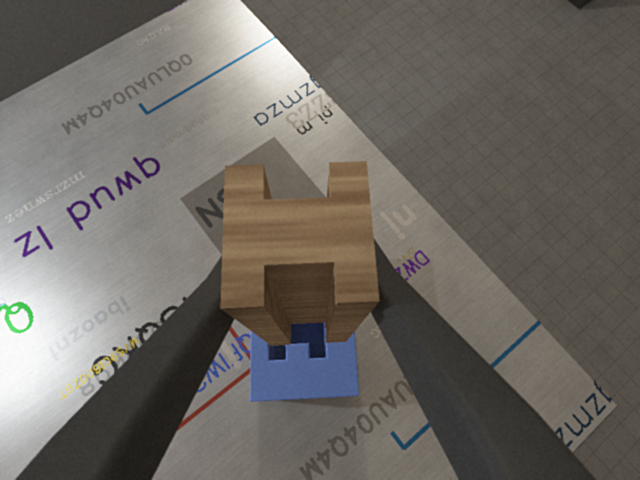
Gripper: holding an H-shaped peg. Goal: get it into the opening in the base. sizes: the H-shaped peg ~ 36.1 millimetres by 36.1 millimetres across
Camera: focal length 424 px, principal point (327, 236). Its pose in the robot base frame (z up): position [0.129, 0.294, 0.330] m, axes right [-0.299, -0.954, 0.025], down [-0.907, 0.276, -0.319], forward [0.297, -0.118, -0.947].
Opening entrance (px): (296, 329)
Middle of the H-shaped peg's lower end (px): (307, 306)
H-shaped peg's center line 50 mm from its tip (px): (304, 284)
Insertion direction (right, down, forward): [-0.02, 0.32, 0.95]
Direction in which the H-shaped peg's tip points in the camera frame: [-0.02, 0.32, 0.95]
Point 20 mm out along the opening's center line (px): (295, 326)

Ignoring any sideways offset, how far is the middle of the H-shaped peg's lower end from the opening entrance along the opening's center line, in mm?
Unclear when looking along the axis: about 67 to 96 mm. A look from the side would settle it.
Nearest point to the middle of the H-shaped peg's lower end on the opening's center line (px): (290, 312)
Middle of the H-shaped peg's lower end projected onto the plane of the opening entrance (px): (309, 325)

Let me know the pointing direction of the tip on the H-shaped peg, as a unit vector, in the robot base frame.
[0.00, 0.00, -1.00]

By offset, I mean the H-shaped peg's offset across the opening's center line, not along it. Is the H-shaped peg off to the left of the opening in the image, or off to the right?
It's off to the right.

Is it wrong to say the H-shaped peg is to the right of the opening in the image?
No

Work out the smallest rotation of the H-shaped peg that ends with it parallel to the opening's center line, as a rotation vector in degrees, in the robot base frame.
[0, 0, 0]

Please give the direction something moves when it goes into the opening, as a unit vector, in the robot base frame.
[0.00, 0.00, -1.00]

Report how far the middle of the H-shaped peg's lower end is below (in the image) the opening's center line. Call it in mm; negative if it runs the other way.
-2.9

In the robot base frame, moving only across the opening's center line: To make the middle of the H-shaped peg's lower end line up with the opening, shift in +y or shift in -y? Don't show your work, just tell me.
+y
